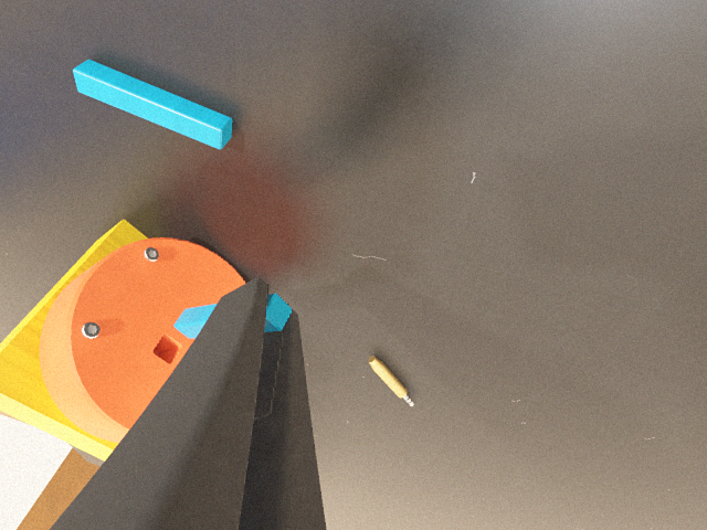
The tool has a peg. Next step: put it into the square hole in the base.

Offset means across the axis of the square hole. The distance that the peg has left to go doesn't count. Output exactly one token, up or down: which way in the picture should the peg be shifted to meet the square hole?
down
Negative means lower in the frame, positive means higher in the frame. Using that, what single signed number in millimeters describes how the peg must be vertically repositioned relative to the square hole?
-7.0 mm
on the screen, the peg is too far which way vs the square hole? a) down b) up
b
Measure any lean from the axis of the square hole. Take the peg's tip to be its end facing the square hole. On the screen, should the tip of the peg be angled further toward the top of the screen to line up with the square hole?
No
